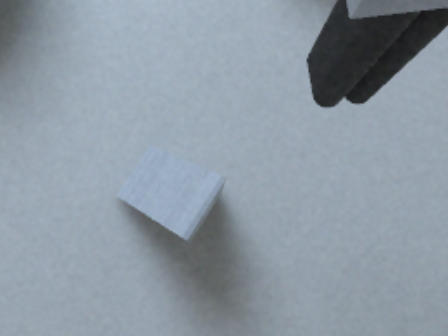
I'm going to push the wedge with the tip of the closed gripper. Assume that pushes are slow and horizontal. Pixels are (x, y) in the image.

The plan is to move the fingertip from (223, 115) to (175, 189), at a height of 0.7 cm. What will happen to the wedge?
It slides, and turns counterclockwise by about 30° (seen from above).
